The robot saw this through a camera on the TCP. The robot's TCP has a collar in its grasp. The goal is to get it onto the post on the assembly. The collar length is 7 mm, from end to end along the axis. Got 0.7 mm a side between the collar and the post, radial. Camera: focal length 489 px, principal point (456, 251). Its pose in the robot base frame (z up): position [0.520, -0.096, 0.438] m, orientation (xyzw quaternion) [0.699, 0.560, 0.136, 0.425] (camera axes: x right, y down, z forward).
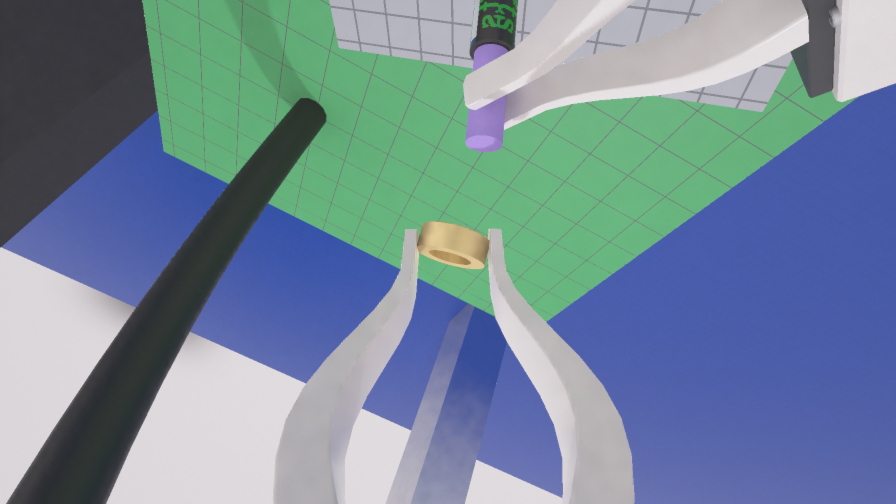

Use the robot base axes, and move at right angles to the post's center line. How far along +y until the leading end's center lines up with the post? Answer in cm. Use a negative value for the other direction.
+0.51
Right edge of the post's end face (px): (502, 145)
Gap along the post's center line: 2.83 cm
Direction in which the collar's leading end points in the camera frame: [0.26, -0.94, 0.22]
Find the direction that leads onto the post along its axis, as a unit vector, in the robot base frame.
[-0.46, 0.00, -0.89]
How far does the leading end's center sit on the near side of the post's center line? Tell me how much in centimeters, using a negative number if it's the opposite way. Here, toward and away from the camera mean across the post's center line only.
-0.06
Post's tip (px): (483, 144)
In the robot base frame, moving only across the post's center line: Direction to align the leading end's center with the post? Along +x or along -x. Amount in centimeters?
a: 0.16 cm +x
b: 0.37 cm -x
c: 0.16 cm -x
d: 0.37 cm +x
a
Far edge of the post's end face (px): (482, 151)
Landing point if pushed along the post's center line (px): (465, 143)
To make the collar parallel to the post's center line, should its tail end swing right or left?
Right
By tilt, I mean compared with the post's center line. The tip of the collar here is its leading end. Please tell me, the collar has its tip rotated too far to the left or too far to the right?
Too far to the right.
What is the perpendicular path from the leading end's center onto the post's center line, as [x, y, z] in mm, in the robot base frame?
[1.6, 5.1, -0.8]
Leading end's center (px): (456, 234)
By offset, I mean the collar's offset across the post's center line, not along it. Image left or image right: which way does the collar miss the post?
Image left
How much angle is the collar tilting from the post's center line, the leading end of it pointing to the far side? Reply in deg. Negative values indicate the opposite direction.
+0.2
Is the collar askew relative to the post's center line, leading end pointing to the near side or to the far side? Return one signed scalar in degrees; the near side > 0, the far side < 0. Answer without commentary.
-0.2
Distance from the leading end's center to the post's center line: 0.55 cm
